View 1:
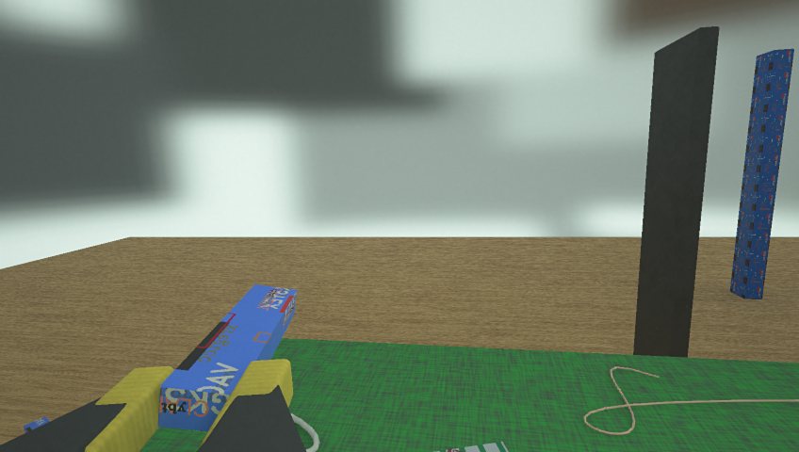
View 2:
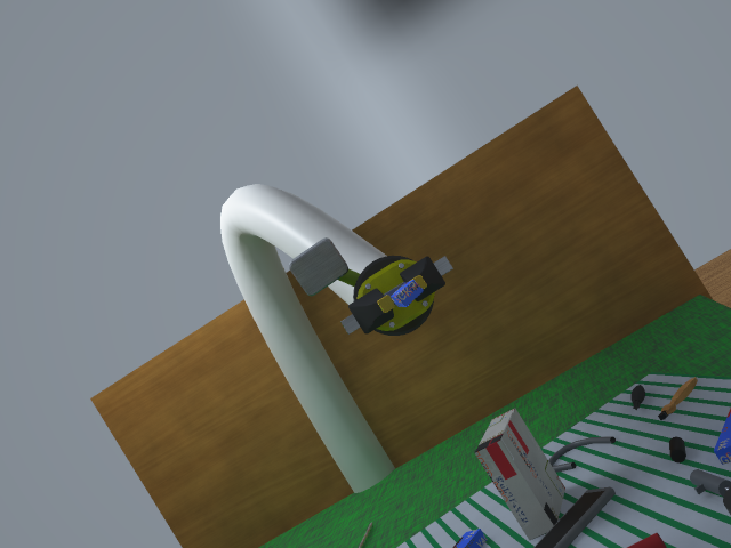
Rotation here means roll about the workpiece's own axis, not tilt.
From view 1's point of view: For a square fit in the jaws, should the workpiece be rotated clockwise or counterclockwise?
Counterclockwise
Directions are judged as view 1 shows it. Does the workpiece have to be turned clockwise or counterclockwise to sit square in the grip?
Counterclockwise
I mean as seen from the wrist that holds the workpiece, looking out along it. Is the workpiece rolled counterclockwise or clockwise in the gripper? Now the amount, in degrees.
Clockwise, 11°
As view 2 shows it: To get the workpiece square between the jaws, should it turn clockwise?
Yes
